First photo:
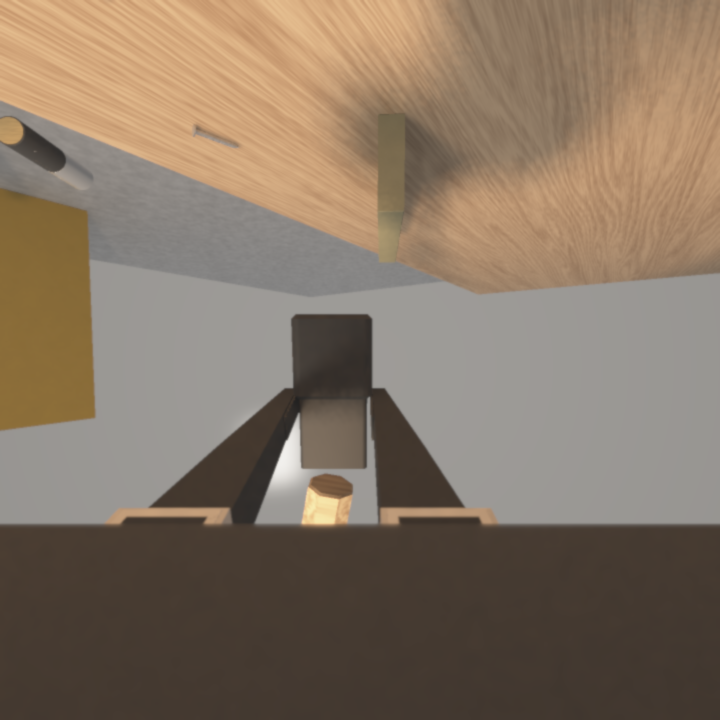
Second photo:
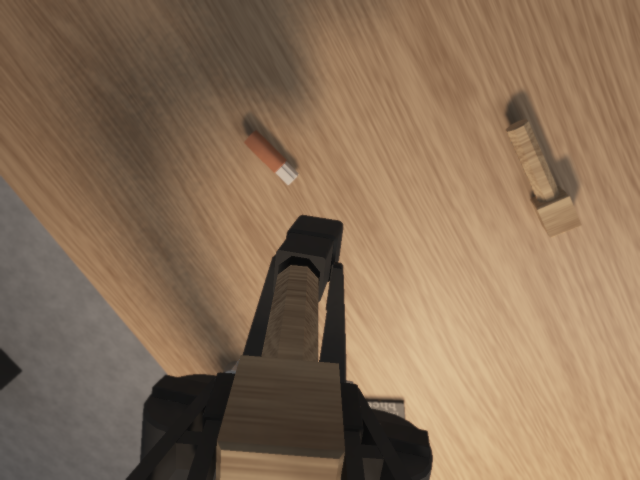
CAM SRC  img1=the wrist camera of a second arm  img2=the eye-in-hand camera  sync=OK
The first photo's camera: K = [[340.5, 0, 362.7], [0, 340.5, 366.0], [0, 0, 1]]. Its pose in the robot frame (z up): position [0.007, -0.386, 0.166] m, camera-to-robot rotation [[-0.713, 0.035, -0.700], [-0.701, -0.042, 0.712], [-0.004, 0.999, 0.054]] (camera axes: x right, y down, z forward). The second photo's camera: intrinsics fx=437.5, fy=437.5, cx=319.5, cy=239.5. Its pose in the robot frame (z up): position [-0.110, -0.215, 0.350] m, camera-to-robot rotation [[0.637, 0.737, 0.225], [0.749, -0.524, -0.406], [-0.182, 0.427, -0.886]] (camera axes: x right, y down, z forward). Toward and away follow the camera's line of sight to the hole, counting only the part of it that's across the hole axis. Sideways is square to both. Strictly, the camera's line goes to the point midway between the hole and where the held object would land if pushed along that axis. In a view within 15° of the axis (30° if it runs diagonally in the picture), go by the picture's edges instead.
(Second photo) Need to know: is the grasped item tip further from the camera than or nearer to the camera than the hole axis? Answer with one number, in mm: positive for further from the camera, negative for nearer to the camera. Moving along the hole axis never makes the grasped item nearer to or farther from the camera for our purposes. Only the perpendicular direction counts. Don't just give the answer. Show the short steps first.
The second photo: tip at (297, 283), hole at (298, 276)
The first photo: tip at (331, 483), hole at (336, 455)
Let g be the gap along the axis, d the offset away from the second photo's camera, and s the offset to the right in the second photo
s ≈ 0.8 mm
In the second photo it looks 2.5 mm out along the axis: 0.47 g + 0.89 d = 2.5
In the first photo it looks 9.5 mm out along the axis: 0.92 g + 0.38 d + 0.11 s = 9.5
Solving: g = 11.6 mm, d = -3.3 mm
So: -3.3
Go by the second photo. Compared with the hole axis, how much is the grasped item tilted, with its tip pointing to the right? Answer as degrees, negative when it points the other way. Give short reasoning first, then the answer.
Tip at (297, 283)
50 mm back along its center line: (289, 366)
If it were straight, that would be at (256, 361)
The difference has a component of 31.2 px to the right
At about 3.7 px/mm, that's 31.2 / 3.7 = 8.4 mm
Its back end leans asin(8.4 / 50) = 10° that way, so its tip points to the left
So: -10
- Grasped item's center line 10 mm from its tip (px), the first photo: (326, 510)
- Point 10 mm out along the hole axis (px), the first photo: (336, 483)
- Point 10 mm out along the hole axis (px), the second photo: (292, 287)
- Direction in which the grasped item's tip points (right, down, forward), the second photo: [0.00, -0.35, 0.94]
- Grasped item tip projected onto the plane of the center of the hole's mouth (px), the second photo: (303, 270)
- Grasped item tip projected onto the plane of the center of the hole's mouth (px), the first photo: (331, 451)
